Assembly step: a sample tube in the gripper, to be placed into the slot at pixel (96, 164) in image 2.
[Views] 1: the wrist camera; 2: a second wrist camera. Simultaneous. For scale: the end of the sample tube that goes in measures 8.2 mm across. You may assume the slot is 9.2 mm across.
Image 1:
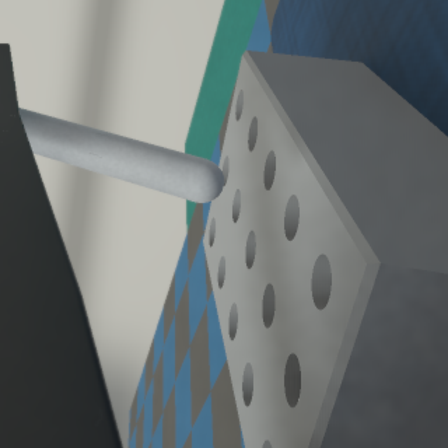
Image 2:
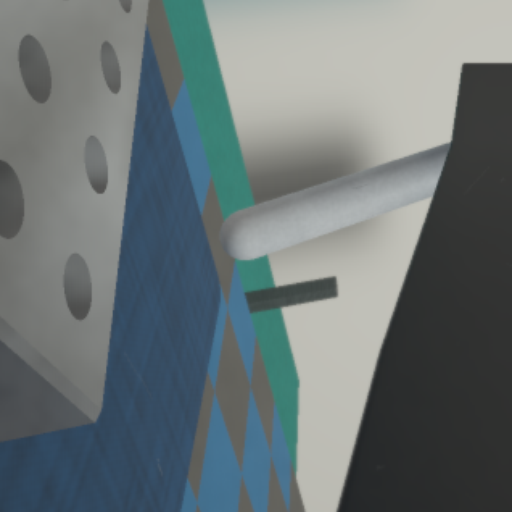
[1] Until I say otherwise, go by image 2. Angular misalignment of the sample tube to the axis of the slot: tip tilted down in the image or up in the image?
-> down

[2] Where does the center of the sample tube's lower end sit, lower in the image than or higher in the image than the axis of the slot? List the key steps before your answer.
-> Tip at (221, 243), slot at (96, 164)
Gap along the axis ≈ 16.2 mm
Pushed straight in, it lands at (112, 261)
Its miss has a component of 98.0 px down in the image
Scale that way ≈ 6.44 px/mm
Offset = 98.0 / 6.44 = 15.2 mm
Answer: lower

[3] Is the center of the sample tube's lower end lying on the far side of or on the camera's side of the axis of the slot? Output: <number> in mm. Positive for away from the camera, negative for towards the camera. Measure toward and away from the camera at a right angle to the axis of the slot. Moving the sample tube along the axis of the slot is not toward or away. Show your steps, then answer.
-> Image 2: tip at (221, 243), slot at (96, 164)
Image 1: tip at (223, 187), slot at (291, 217)
Let g be the gap along the axis, d the offset away from image 2's camera, and s the offset downward in image 2
s ≈ 15.2 mm
In image 2 it looks 15.4 mm out along the axis: 0.95 g + 0.32 d - 0.02 s = 15.4
In image 1 it looks -3.6 mm across the axis (down is positive): -0.99 d - 0.16 s = -3.6
Solving: g = 16.1 mm, d = 1.2 mm
Answer: 1.2

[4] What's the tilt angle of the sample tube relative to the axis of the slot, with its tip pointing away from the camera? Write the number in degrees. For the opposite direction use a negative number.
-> -11
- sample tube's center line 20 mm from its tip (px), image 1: (115, 155)
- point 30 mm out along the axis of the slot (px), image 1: (136, 194)
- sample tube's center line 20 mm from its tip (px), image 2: (342, 202)
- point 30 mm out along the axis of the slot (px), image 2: (294, 135)
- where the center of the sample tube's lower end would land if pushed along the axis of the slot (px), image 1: (319, 201)

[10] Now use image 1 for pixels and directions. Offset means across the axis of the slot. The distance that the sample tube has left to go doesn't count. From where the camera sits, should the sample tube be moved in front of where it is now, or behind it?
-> behind

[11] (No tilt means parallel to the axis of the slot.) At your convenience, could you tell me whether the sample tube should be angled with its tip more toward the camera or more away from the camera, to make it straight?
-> Away
